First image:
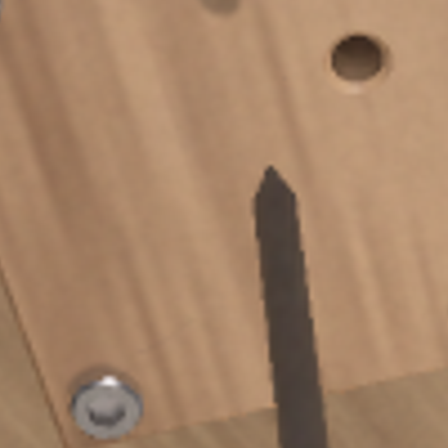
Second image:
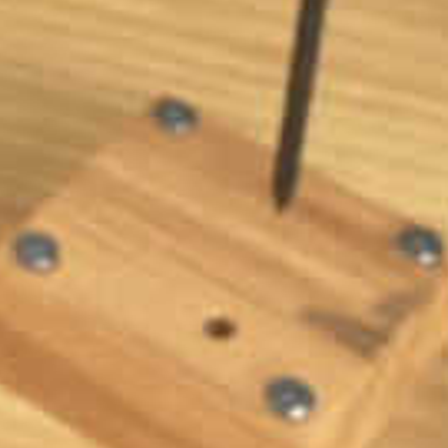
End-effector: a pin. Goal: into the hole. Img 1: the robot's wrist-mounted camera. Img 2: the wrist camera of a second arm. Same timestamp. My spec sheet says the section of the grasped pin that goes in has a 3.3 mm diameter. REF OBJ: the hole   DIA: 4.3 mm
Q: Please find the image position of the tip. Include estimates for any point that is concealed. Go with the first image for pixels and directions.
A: (270, 167)

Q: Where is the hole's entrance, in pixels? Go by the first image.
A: (357, 63)

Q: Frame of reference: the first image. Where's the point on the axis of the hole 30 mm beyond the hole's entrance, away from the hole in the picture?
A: (387, 263)

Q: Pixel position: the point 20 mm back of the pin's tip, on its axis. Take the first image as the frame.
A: (288, 318)

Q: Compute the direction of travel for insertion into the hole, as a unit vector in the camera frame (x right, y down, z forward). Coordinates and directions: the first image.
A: [-0.03, -0.63, 0.78]

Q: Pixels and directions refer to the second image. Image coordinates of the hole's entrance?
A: (219, 324)

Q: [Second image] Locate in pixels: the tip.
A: (279, 214)

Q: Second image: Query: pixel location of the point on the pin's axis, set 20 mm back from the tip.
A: (297, 100)

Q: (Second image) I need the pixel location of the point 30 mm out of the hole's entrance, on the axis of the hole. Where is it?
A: (248, 164)

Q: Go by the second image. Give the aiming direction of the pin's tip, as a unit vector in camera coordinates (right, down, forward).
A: [0.01, 0.68, 0.73]

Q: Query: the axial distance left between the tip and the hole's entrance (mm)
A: 16.5 mm

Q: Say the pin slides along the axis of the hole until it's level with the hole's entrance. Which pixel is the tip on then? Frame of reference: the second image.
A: (262, 299)

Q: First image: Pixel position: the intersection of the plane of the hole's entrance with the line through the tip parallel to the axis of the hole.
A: (261, 63)

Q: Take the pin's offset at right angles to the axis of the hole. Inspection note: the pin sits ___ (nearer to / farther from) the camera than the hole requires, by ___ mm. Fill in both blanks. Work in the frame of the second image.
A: Farther from, 6.0 mm

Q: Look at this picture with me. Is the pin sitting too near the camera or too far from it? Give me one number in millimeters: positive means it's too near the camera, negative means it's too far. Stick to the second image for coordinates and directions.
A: -6.0 mm

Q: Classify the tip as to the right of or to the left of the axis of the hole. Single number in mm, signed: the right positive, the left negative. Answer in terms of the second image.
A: 5.0
